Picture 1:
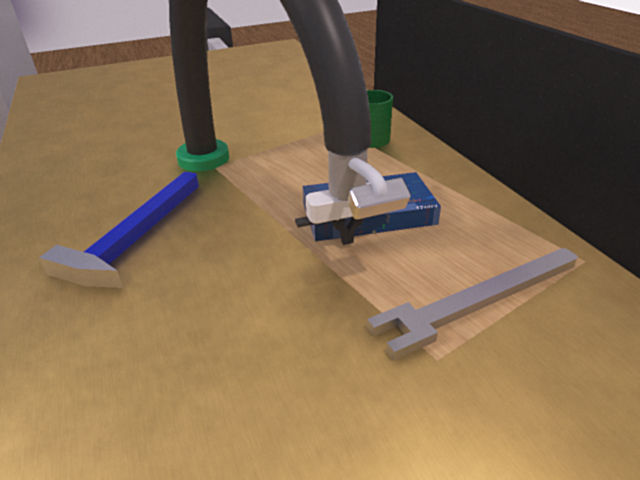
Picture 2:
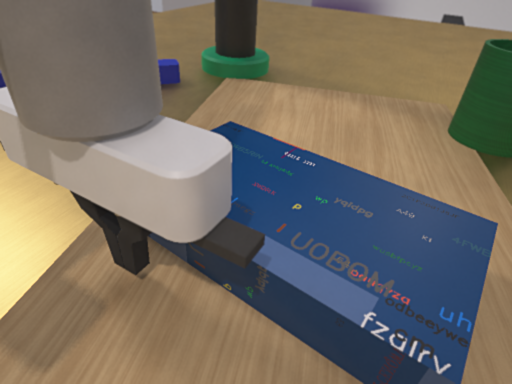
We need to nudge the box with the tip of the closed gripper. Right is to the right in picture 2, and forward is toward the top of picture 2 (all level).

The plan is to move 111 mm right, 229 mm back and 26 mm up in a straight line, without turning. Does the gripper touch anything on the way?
No
